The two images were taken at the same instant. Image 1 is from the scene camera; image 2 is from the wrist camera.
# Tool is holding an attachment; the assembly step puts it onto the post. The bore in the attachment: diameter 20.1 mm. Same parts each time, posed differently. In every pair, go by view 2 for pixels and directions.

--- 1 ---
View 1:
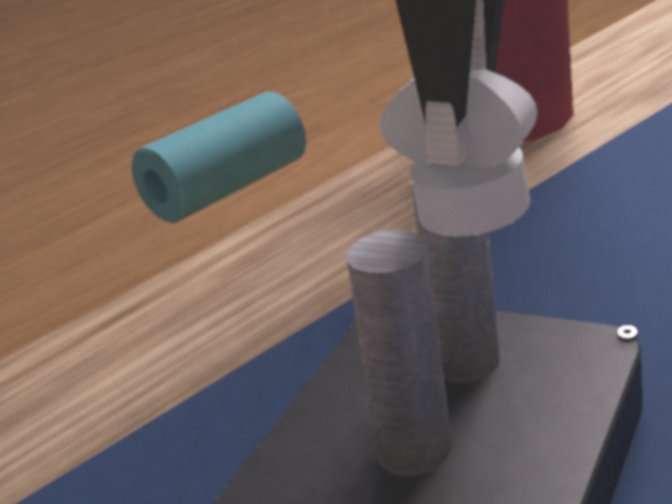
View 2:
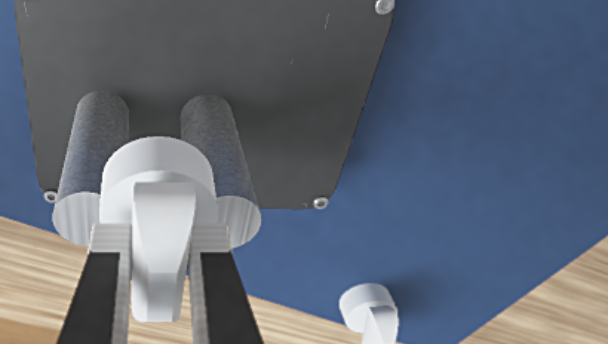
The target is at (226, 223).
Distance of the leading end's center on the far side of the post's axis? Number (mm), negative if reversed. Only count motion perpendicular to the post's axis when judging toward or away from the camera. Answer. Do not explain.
-19

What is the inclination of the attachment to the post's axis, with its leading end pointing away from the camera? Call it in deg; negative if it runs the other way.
-4.8

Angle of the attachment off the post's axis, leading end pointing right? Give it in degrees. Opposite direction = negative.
0.7

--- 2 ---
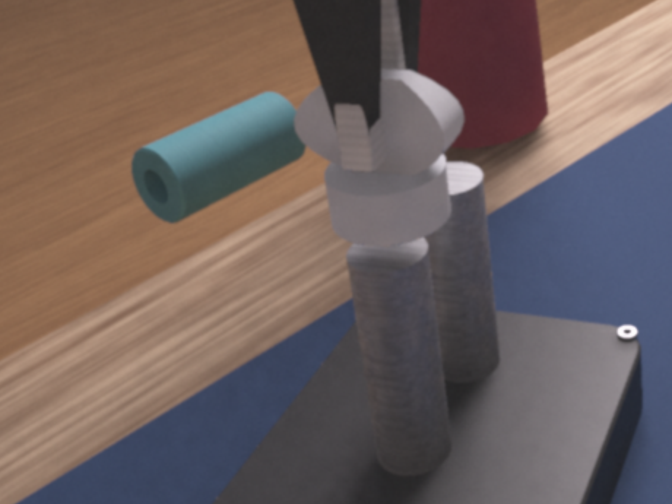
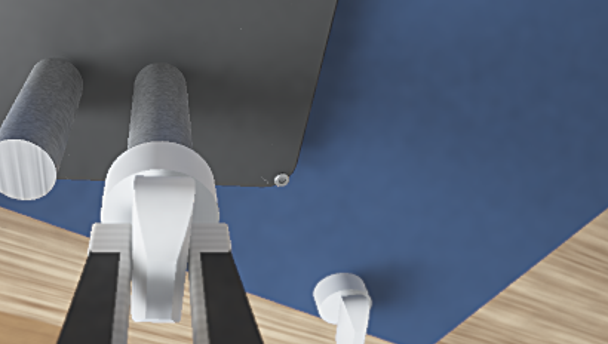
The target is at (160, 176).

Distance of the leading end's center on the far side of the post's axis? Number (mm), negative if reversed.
-2

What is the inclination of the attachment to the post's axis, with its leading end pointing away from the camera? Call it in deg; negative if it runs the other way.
0.0

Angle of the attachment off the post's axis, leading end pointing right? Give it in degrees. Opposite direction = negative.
0.0

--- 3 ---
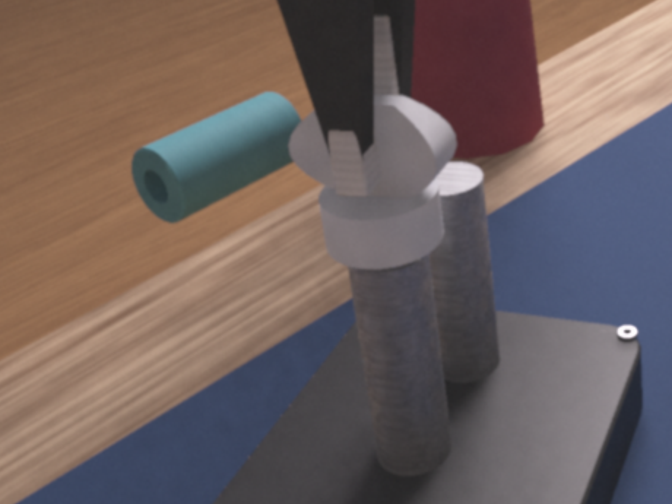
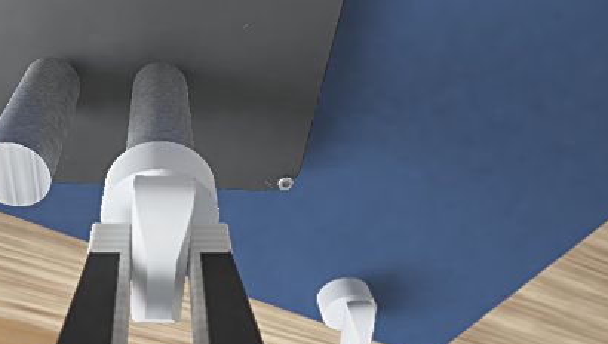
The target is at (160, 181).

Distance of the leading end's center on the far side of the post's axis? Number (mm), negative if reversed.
0

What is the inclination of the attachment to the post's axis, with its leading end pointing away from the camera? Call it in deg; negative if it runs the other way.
0.0

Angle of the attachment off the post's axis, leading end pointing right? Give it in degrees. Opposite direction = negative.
0.0

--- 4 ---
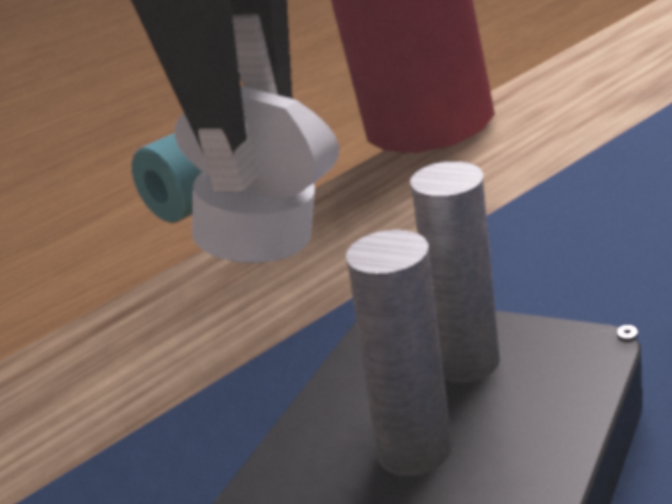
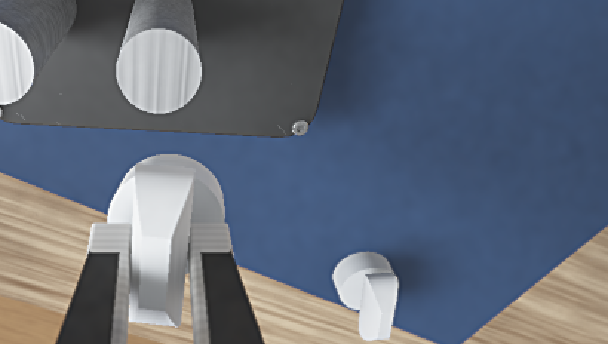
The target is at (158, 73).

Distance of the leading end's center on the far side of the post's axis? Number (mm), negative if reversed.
34

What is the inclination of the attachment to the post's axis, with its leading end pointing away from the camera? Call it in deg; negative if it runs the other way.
10.9

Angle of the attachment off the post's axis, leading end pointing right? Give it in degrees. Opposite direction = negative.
5.1

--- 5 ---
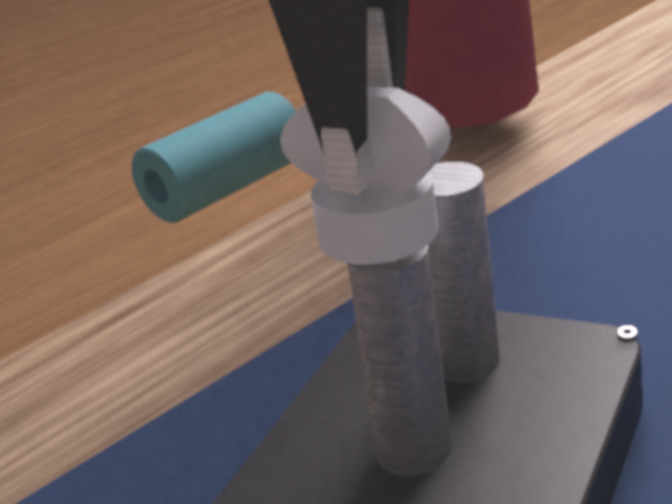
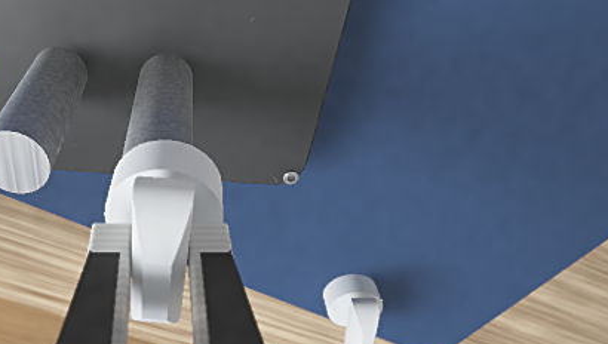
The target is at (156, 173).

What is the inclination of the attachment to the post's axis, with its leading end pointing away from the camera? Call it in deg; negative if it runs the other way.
-0.6

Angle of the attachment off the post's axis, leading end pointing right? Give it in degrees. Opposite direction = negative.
1.1
